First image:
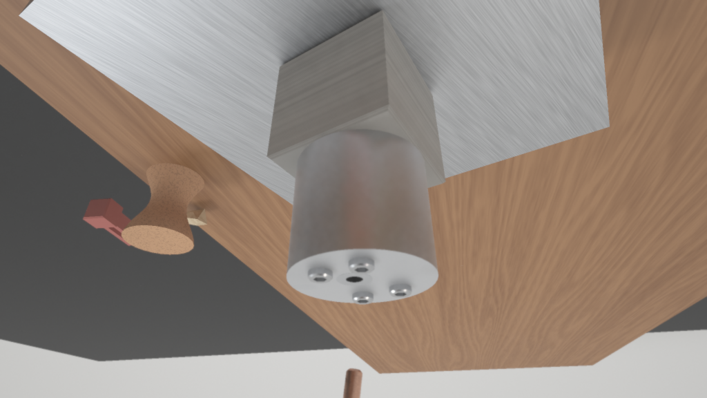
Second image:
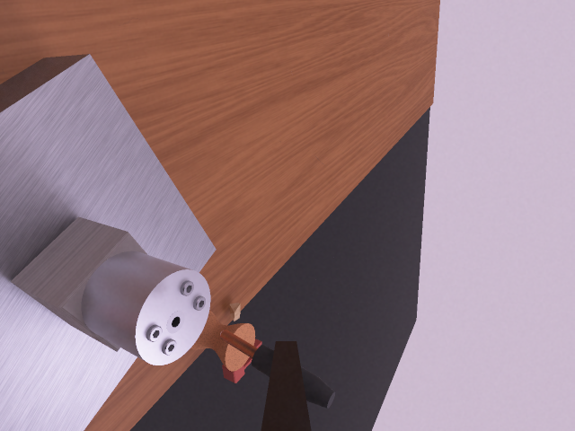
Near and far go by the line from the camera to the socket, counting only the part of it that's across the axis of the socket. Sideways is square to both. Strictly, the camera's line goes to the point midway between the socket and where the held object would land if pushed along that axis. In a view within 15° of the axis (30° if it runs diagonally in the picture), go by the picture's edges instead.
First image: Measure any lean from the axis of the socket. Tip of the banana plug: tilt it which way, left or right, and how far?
7° to the left
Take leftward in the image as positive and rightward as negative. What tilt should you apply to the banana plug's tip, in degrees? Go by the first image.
7°
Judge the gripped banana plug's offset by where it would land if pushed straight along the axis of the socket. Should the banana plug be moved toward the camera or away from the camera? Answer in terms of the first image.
toward the camera
